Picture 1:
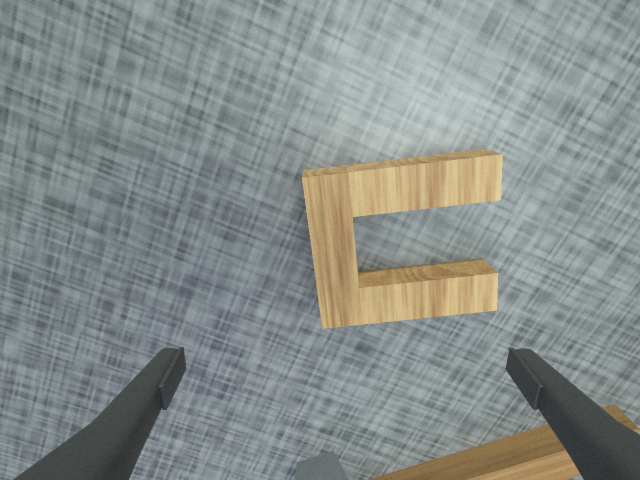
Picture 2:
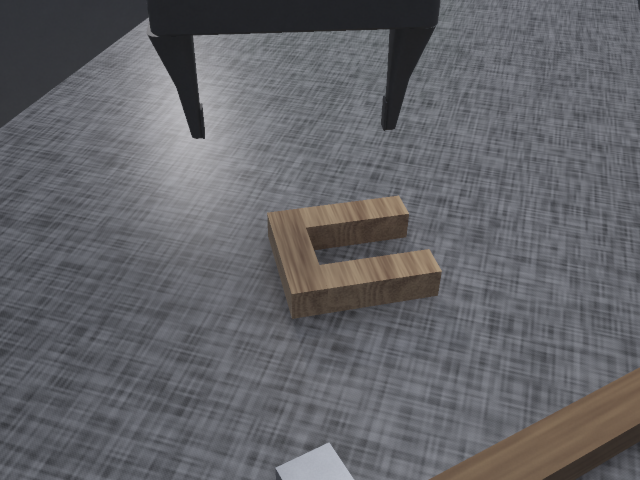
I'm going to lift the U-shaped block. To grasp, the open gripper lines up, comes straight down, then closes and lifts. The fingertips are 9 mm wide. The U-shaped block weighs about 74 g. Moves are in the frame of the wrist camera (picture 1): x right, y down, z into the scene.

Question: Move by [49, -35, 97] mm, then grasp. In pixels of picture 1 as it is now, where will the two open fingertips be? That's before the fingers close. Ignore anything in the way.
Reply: [328, 245] and [513, 246]

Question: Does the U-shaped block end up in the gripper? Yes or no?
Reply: No

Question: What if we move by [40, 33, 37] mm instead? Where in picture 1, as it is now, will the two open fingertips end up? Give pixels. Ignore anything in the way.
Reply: [309, 410] and [559, 410]

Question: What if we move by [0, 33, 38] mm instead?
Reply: [215, 409] and [464, 409]

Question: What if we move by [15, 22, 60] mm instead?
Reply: [259, 367] and [480, 367]

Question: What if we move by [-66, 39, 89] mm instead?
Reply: [120, 380] and [313, 381]
